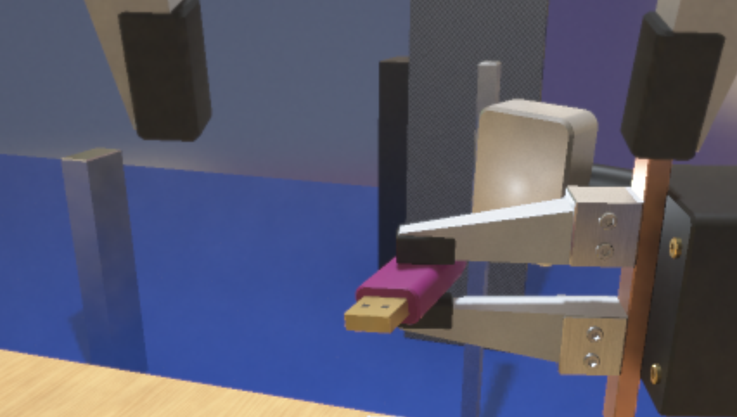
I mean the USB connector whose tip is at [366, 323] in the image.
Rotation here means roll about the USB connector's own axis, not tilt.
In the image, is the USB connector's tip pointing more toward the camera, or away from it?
toward
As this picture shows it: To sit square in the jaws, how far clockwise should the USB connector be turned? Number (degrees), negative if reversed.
+6
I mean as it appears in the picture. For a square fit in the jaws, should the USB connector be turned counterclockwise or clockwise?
clockwise
